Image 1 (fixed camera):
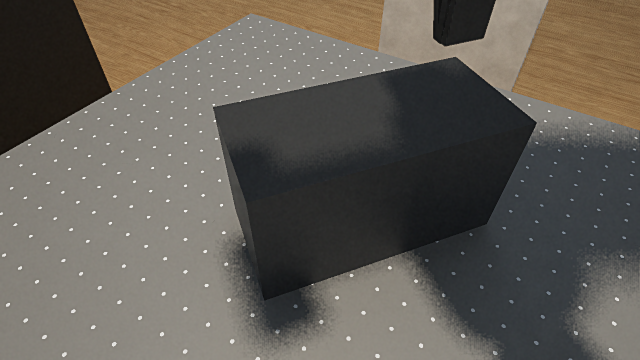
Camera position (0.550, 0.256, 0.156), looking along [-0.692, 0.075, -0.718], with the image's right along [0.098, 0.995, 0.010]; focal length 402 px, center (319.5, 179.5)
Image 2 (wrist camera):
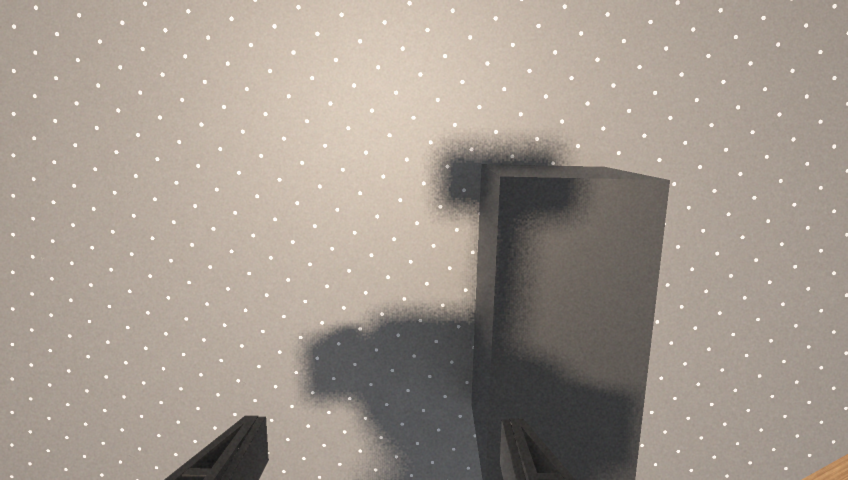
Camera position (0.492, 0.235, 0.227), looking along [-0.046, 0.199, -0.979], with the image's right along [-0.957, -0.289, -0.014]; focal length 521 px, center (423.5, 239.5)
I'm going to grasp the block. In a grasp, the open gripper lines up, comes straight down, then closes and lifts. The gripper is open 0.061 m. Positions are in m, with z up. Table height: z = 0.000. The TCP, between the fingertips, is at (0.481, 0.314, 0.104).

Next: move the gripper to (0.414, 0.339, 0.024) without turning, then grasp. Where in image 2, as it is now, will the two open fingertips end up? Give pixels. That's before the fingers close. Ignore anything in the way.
(463, 420) and (606, 422)

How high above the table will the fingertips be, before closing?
0.024 m

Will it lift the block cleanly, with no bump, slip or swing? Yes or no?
Yes
